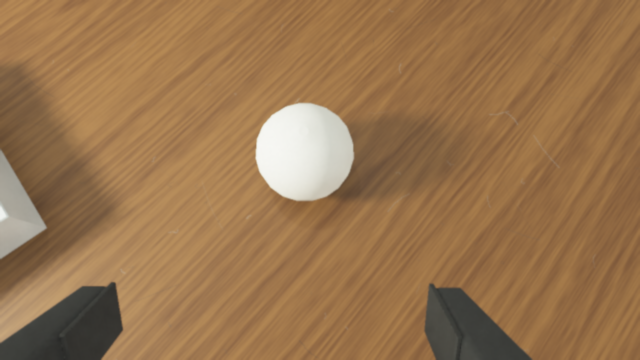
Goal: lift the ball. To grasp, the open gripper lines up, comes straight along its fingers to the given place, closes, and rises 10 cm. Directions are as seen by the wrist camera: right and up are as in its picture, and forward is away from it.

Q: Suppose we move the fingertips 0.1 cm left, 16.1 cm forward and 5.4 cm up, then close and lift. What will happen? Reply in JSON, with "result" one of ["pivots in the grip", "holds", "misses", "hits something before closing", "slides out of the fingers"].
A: {"result": "holds"}
